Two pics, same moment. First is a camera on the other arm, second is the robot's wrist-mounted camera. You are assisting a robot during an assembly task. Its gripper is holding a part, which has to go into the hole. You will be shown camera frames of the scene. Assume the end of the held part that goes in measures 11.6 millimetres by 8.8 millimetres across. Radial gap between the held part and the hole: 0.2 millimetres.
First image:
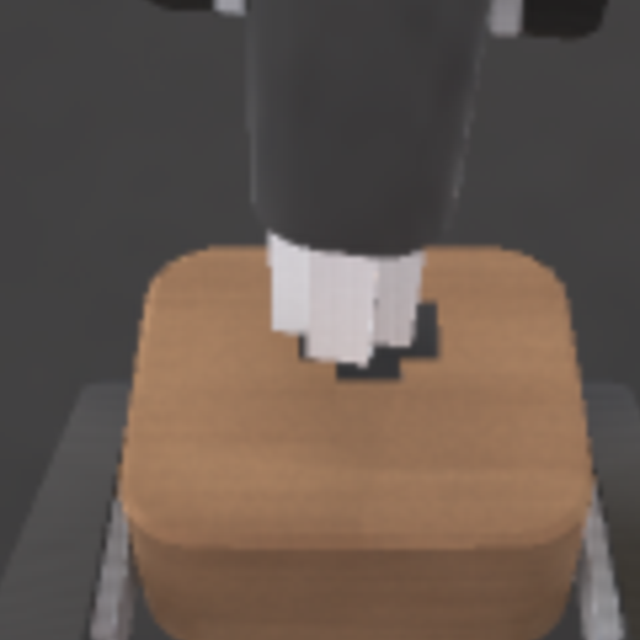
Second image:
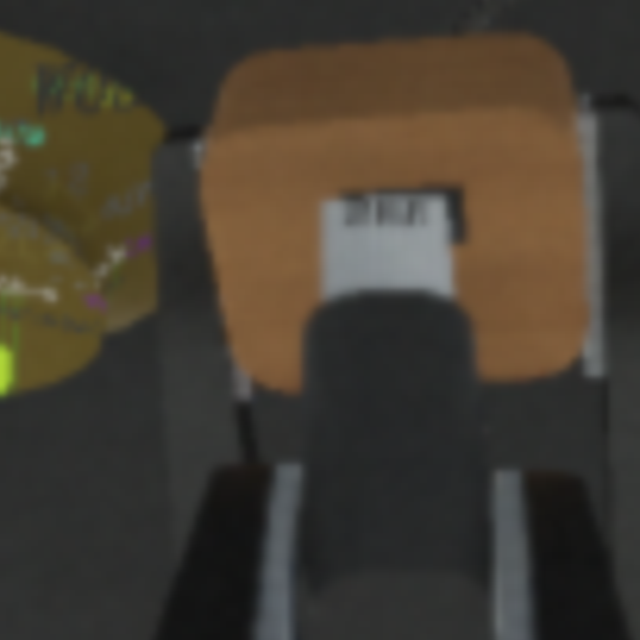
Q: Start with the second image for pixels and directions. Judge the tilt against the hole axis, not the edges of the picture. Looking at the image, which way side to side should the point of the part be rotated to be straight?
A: Right
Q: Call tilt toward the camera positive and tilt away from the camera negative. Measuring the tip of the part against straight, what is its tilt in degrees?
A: +8.4°
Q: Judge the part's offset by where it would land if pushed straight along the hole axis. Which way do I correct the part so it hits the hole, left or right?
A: right
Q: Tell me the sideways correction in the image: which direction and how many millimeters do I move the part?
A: Right, 2.0 mm
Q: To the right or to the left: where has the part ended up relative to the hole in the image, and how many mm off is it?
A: To the left, 2.0 mm
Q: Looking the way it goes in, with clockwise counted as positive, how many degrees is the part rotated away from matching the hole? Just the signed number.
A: +6.7
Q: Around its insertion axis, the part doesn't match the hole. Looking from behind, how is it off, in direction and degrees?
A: Clockwise by 6.7°
